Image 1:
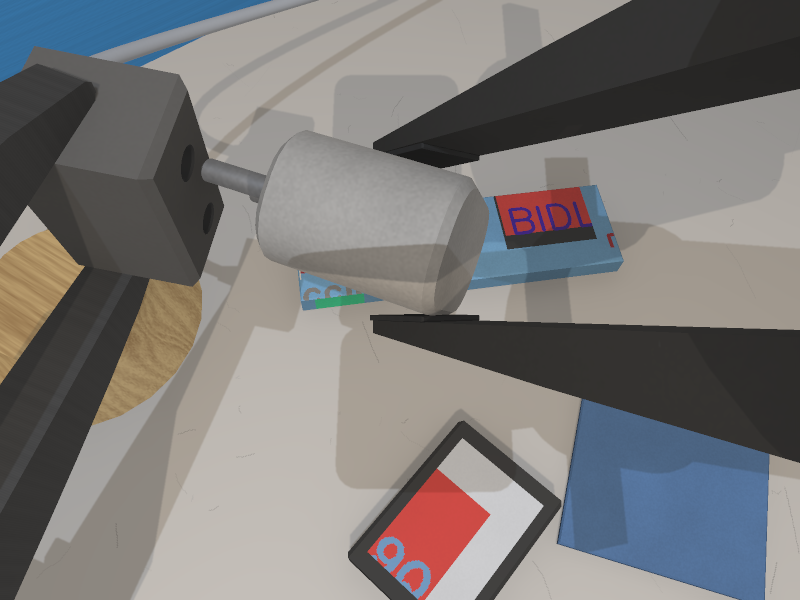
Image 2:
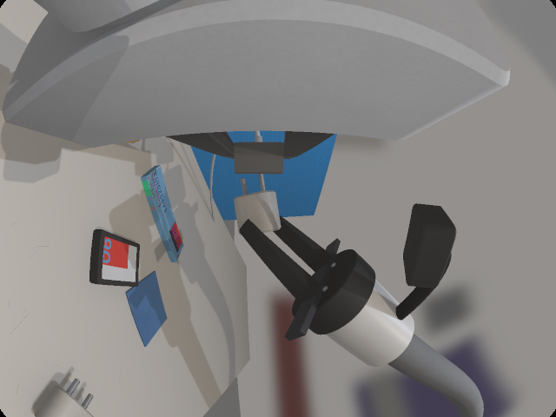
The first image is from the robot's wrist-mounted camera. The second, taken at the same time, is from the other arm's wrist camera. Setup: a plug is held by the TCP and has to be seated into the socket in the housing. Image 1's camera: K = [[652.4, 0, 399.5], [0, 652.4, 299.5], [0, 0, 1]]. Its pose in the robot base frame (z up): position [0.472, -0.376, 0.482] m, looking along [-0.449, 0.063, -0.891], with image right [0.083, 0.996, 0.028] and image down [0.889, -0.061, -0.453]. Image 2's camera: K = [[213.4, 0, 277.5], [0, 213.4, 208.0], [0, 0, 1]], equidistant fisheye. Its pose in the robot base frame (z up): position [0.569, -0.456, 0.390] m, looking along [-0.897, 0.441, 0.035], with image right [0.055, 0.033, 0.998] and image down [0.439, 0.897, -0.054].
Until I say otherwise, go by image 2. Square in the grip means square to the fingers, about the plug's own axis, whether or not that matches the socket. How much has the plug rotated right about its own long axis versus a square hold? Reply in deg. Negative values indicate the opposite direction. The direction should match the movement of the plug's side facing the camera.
3

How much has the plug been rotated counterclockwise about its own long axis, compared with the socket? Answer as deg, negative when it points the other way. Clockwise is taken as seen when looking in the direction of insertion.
24

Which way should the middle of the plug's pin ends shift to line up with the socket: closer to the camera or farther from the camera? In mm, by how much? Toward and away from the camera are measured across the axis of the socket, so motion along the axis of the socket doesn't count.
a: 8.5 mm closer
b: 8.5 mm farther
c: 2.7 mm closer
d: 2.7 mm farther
a

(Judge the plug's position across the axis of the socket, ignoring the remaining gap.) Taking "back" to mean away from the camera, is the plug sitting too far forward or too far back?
too far back

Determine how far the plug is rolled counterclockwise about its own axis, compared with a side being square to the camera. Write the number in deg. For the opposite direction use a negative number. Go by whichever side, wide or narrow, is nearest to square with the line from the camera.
31

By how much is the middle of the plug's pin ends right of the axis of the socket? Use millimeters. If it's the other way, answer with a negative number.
-5.5

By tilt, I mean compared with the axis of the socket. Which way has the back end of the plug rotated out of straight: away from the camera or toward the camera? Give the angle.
Toward the camera, 14°
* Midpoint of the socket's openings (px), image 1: [198, 192]
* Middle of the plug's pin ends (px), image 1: [231, 180]
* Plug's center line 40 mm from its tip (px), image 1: [415, 239]
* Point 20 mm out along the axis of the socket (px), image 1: [304, 213]
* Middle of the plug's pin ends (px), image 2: [251, 176]
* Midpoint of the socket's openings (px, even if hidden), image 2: [257, 173]
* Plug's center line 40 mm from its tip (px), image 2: [258, 221]
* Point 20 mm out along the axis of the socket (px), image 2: [257, 196]
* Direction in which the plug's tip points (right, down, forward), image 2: [-0.16, -0.99, 0.03]
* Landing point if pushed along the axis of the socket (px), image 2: [251, 172]
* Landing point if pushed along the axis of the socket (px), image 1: [216, 177]

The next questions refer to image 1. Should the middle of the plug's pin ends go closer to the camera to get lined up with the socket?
Yes
